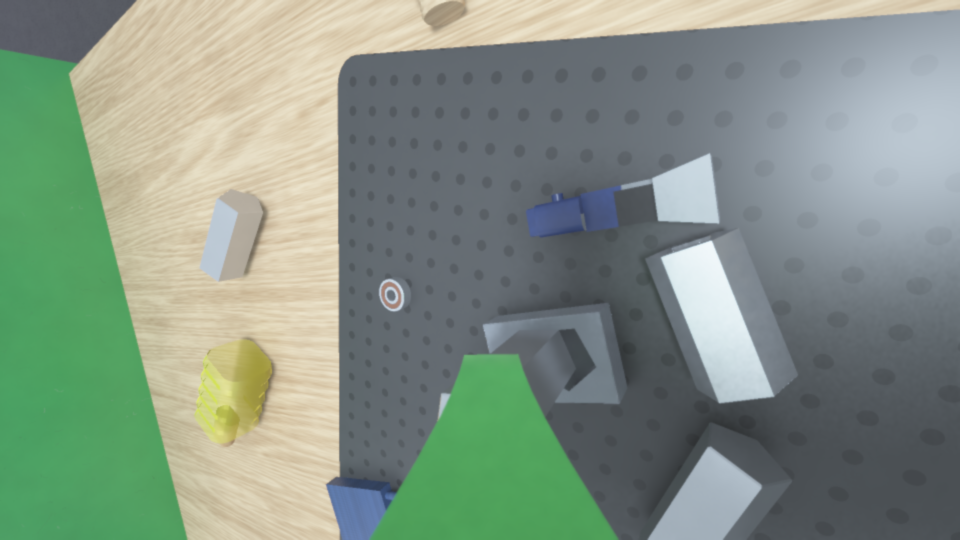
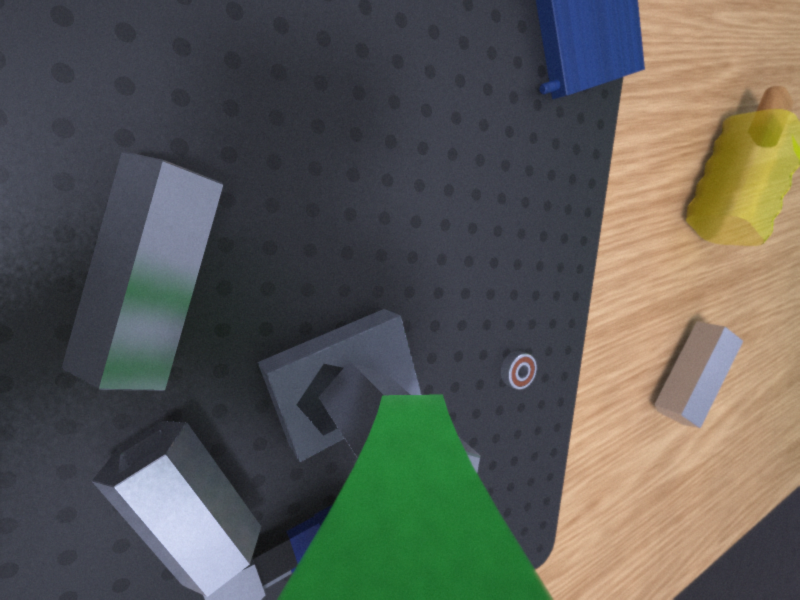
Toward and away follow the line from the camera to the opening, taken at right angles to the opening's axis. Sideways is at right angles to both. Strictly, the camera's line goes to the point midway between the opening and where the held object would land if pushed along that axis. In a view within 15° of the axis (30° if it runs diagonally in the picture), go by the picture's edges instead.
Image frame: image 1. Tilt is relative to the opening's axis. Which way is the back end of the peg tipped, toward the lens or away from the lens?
Toward the lens
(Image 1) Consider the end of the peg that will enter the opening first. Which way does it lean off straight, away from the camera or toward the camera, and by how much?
Away from the camera, 3.9°
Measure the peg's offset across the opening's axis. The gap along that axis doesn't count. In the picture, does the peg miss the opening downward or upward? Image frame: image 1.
It misses upward in the picture.
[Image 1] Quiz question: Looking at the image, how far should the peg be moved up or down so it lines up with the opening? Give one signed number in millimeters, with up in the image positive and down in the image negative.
-5.5 mm
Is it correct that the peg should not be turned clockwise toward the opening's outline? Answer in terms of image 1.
Yes
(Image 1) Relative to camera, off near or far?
Far
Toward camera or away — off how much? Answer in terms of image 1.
4.7 mm away from the camera.
